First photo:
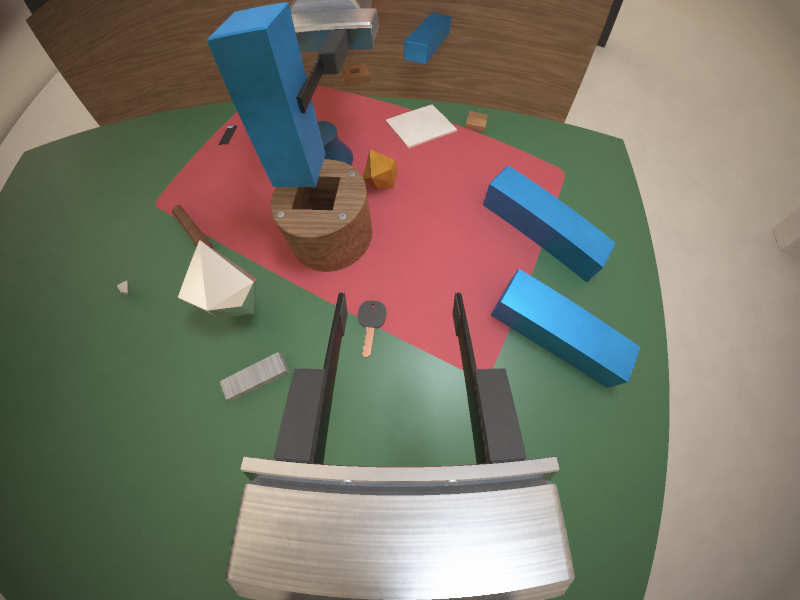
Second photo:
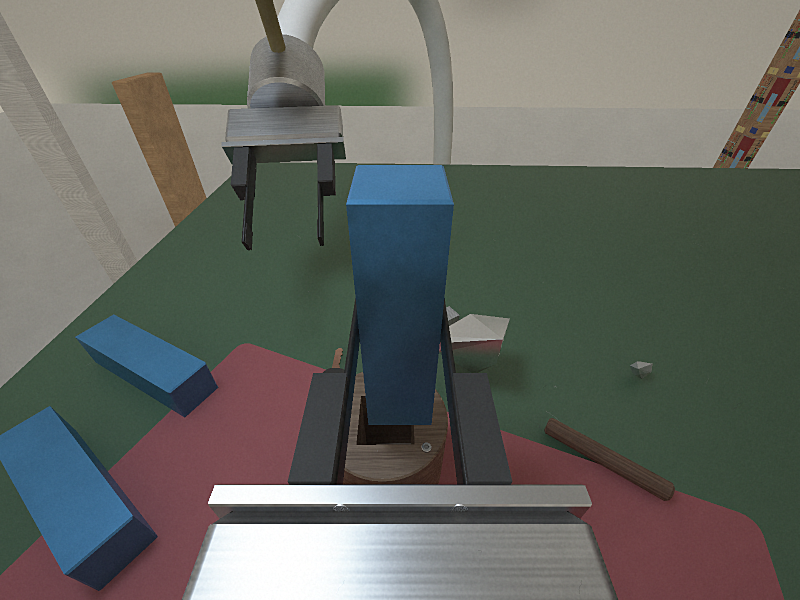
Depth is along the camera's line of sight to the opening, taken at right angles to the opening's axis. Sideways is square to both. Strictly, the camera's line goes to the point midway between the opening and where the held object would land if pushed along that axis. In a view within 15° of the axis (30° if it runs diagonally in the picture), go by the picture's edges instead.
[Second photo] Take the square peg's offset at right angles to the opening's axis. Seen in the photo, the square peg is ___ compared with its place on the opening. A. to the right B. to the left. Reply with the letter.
A

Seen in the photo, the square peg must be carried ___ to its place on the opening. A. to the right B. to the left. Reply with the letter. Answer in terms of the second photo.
B

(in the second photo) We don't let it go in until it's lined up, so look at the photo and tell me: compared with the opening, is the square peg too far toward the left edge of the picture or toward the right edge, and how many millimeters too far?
Toward the right edge, 10 mm

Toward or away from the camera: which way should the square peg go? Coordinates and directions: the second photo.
Away from the camera
